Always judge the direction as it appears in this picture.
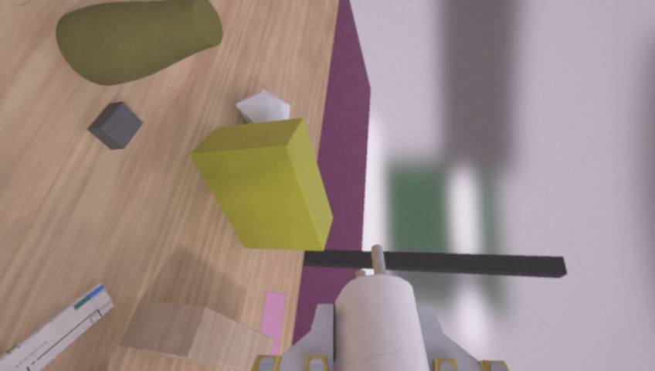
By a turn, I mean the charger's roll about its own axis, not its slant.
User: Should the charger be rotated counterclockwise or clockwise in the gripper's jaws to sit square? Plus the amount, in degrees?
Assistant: counterclockwise, 14°
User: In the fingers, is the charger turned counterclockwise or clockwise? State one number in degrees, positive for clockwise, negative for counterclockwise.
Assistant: 14
